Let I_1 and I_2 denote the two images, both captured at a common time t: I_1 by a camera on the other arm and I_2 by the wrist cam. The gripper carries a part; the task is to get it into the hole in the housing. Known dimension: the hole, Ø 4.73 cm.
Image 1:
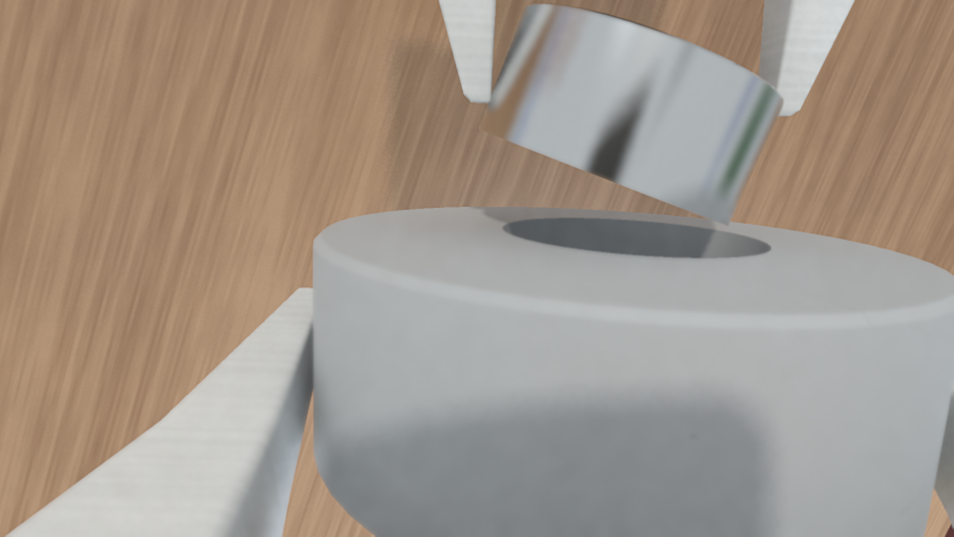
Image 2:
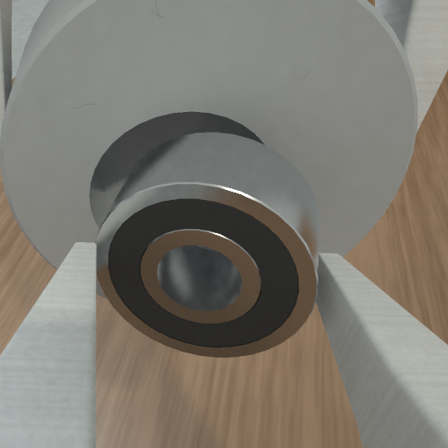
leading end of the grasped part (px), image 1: (600, 176)
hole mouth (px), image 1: (631, 234)
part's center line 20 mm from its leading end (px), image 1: (645, 67)
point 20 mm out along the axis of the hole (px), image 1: (641, 122)
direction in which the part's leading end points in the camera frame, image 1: [-0.36, 0.92, 0.19]
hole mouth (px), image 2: (182, 196)
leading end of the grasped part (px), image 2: (214, 221)
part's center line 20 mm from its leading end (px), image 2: (199, 274)
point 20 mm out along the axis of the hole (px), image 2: (192, 247)
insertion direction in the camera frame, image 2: [0.00, -0.61, 0.79]
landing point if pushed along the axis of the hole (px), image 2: (208, 196)
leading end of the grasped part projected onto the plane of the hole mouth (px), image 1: (596, 233)
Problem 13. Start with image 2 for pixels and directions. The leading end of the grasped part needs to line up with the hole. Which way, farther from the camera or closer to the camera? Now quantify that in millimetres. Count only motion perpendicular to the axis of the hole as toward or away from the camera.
closer, 1.8 mm
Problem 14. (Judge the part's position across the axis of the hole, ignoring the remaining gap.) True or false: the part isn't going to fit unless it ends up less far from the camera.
True
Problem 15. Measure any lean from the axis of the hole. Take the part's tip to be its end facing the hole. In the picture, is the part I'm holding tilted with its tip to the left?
No
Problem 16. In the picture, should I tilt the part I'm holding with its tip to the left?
Yes
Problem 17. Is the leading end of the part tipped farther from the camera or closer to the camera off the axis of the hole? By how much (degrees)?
farther, 6.6 degrees
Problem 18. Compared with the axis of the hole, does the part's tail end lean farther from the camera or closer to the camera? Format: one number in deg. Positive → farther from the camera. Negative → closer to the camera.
-6.6
